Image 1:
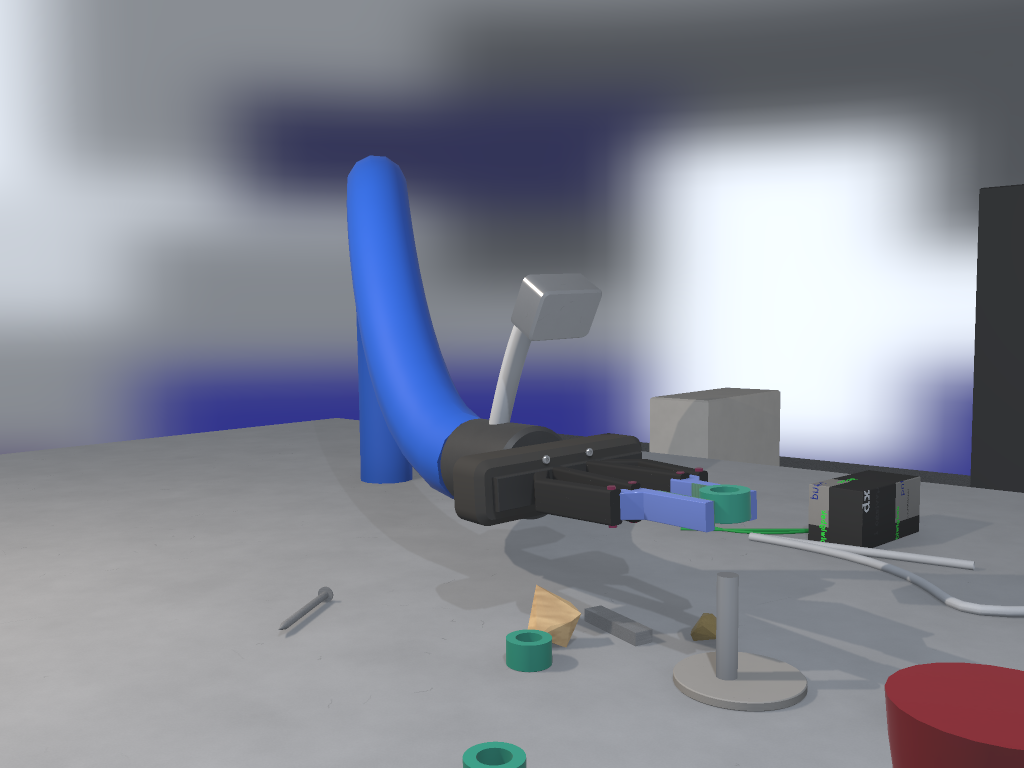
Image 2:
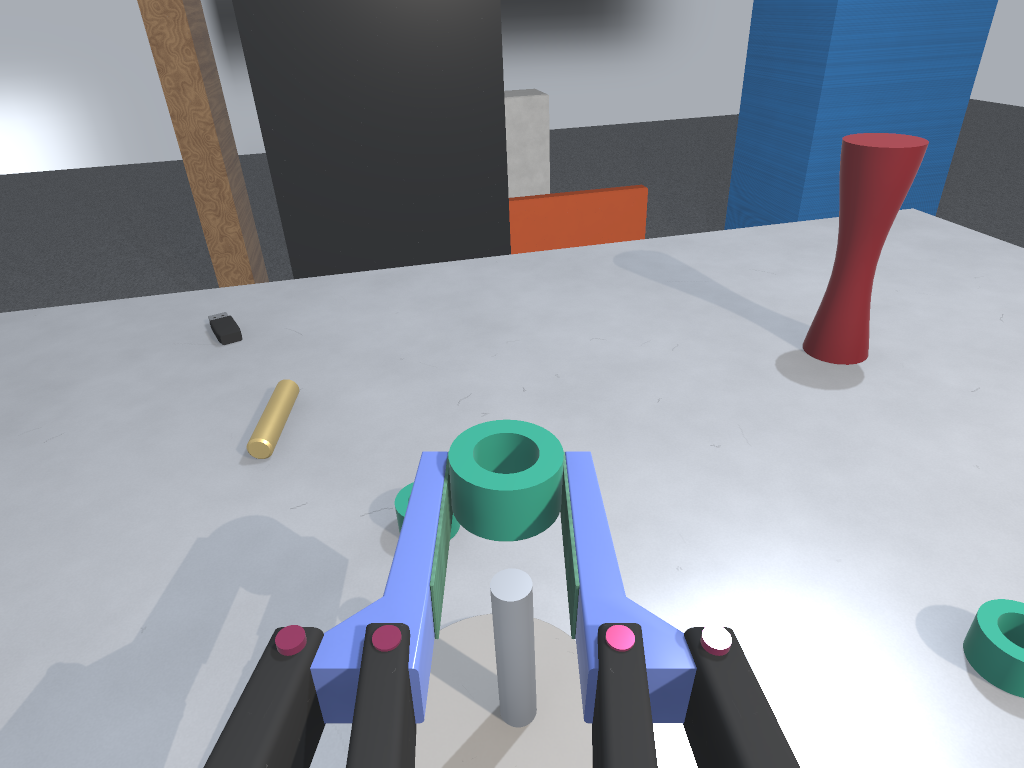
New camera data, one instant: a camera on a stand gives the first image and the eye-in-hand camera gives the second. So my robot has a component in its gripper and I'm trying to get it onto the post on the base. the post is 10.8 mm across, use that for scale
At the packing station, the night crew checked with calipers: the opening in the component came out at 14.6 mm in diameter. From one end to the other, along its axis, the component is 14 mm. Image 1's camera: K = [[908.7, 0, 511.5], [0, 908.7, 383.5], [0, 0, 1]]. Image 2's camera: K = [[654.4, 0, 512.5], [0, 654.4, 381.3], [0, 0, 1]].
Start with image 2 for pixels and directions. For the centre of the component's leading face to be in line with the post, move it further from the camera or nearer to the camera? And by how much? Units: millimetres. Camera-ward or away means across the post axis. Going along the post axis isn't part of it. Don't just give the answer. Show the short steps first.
Image 2: bottom at (506, 502), post at (511, 584)
Image 1: bottom at (725, 518), post at (727, 574)
Let g be the gap along the axis, d the offset away from image 2's camera, and s the offset to the right in image 2
s ≈ 0.0 mm
In image 2 it looks 18.0 mm out along the axis: 0.67 g + 0.74 d = 18.0
In image 1 it looks 27.9 mm out along the axis: 0.96 g - 0.17 d - 0.21 s = 27.9
Solving: g = 28.8 mm, d = -1.7 mm
Answer: 1.7 mm further
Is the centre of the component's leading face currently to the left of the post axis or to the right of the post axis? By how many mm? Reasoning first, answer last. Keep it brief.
Bottom at (506, 502), post at (511, 584)
Gap along the axis ≈ 28.6 mm
Pushed straight on, it lands at (511, 589)
Its miss has a component of 0.1 px to the right
Scale that way ≈ 3.96 px/mm
Offset = 0.1 / 3.96 = 0.0 mm
Answer: 0.0 mm
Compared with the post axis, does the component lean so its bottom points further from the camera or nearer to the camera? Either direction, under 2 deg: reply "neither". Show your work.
Bottom at (506, 502)
10 mm back along its center line: (506, 468)
If it were straight, that would be at (504, 468)
The difference has a component of 0.5 px nearer to the camera
At about 2.8 px/mm, that's 0.5 / 2.8 = 0.2 mm
Its tail end leans asin(0.2 / 10) = 1° that way, so its bottom points further from the camera
Answer: neither
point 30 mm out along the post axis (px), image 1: (728, 515)
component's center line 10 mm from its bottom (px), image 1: (724, 498)
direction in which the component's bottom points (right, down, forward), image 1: [0.05, 1.00, 0.08]
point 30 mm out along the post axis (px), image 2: (505, 493)
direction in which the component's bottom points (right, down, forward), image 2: [0.00, 0.85, 0.52]
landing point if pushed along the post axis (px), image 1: (724, 574)
